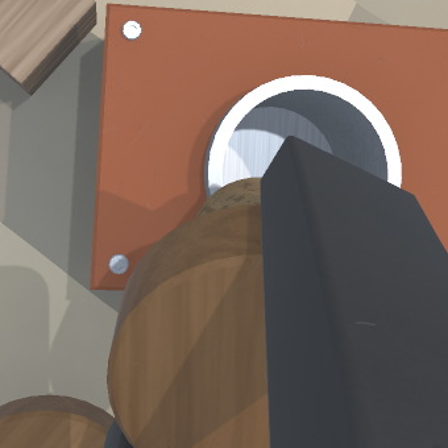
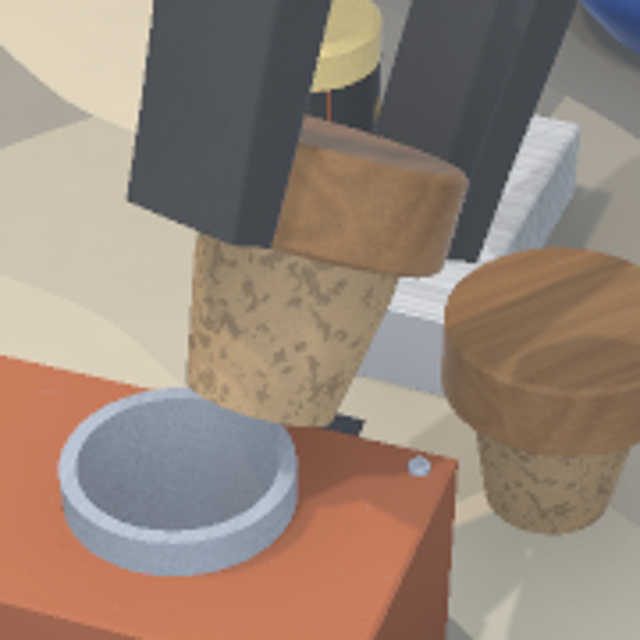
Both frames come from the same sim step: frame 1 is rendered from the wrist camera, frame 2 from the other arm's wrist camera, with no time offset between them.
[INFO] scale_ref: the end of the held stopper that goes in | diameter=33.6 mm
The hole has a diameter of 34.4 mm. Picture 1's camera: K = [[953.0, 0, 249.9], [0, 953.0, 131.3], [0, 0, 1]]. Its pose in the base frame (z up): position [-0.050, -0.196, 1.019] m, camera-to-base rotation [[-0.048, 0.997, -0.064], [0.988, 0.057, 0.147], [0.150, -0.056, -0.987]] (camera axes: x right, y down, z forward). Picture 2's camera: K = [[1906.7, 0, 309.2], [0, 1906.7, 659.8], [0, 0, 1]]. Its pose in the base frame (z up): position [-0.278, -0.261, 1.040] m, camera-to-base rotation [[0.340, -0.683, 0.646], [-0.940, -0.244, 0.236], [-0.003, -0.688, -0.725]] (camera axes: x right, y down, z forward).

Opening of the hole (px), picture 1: (306, 173)
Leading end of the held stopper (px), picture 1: (259, 235)
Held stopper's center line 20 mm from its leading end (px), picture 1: (260, 295)
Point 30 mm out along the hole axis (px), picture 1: (342, 171)
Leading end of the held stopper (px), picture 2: (259, 400)
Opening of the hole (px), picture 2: (177, 462)
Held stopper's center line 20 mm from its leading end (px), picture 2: (290, 285)
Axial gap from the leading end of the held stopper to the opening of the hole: 6.4 mm
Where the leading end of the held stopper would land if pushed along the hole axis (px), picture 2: (260, 429)
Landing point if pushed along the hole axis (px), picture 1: (254, 234)
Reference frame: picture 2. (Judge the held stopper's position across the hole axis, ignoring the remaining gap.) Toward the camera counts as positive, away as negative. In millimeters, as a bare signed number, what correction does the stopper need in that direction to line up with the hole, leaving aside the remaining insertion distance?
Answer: 7.6
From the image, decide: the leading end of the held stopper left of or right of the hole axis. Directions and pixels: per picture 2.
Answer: Right
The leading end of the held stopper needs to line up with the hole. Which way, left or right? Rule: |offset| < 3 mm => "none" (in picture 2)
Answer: Left
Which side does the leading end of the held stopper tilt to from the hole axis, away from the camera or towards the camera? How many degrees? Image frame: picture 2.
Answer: 24 degrees towards
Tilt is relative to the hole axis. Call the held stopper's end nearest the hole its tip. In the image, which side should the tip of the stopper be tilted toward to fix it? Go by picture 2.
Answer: Right
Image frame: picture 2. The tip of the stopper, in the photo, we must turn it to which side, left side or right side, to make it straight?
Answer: right
